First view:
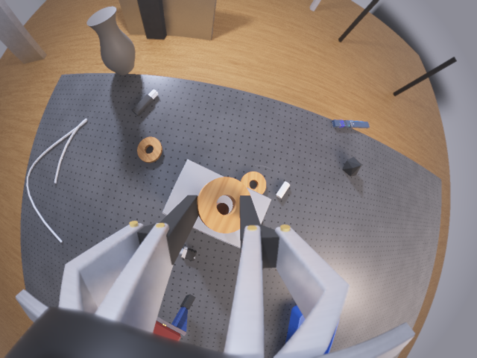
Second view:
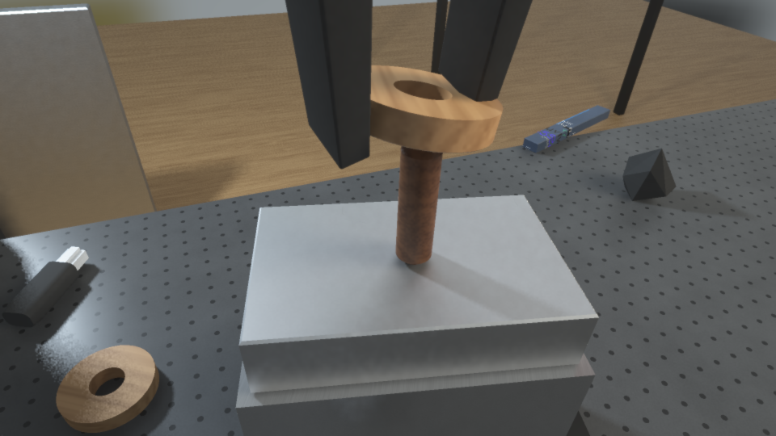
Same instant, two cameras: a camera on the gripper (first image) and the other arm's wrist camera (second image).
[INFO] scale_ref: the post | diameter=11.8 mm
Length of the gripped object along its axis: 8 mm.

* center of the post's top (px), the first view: (222,209)
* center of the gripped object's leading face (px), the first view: (223,205)
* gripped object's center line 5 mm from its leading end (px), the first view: (225,205)
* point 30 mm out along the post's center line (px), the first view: (226,211)
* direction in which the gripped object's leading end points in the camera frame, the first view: [-0.36, 0.13, 0.92]
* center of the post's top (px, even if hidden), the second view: (422,142)
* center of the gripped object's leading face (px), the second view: (416,120)
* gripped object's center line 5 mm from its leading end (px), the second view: (420,102)
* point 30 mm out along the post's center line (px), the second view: (431,29)
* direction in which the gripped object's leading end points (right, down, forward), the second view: [-0.18, 0.85, 0.50]
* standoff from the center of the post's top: 5.0 mm
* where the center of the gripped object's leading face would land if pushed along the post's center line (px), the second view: (415,136)
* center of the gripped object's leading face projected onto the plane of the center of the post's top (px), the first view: (222,205)
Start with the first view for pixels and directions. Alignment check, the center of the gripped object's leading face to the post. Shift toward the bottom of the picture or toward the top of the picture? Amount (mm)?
down, 4.0 mm
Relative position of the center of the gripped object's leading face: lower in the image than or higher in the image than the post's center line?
higher
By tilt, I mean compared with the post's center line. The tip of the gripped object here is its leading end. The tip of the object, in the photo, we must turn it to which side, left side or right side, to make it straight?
right
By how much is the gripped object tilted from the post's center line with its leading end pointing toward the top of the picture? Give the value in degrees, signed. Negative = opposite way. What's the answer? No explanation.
-1
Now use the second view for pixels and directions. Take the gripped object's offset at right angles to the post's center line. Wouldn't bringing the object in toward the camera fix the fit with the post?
Yes
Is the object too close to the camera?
No.
